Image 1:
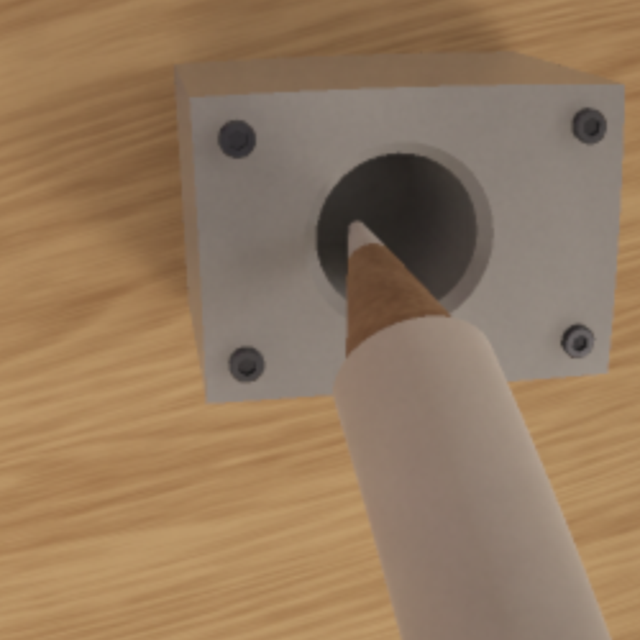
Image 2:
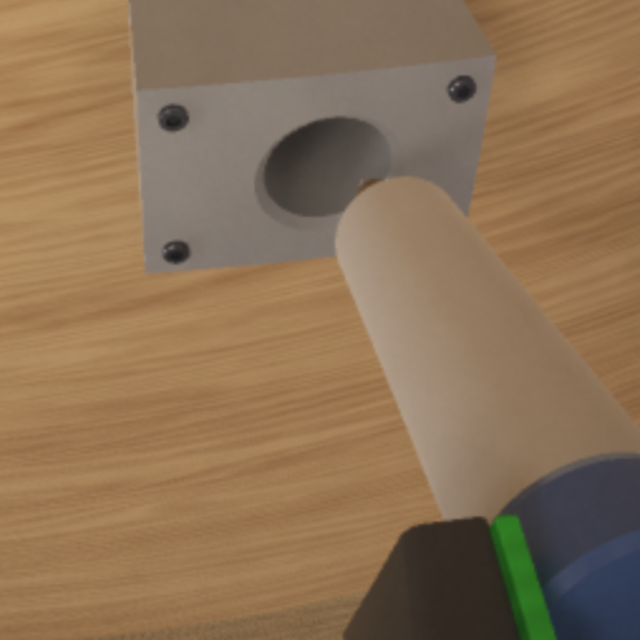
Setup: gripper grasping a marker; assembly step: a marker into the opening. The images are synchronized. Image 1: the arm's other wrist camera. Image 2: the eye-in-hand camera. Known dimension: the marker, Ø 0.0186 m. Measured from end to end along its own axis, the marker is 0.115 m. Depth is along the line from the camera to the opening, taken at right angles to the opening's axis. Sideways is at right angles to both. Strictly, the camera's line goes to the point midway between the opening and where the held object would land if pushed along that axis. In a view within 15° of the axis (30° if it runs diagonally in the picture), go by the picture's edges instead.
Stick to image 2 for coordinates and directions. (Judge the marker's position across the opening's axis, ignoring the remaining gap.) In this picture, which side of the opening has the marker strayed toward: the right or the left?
It has strayed toward the right.
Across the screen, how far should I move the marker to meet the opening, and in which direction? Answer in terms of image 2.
5.3 mm to the left
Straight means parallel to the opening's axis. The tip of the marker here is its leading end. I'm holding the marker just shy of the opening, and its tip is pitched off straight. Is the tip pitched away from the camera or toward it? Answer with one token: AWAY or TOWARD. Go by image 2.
AWAY
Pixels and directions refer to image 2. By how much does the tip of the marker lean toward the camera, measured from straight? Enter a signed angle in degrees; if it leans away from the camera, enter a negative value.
-24°
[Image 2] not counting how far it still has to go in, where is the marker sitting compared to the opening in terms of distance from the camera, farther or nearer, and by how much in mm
farther, 3.8 mm
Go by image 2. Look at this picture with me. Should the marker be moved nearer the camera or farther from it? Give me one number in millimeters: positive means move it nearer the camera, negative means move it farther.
+3.8 mm
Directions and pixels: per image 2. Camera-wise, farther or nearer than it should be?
Farther
